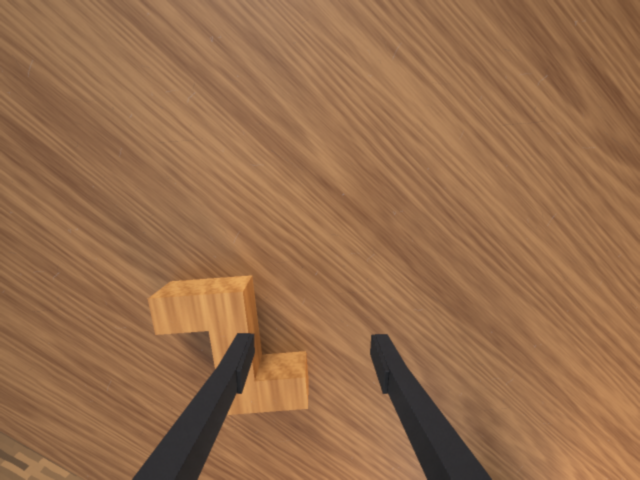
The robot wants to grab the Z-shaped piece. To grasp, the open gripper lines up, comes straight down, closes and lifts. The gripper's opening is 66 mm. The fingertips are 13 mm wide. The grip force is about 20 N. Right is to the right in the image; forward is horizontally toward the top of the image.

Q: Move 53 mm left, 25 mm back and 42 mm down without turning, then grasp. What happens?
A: It's held firmly, and lifts cleanly.

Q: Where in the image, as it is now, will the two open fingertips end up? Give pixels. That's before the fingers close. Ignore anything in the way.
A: (193, 342) and (285, 343)
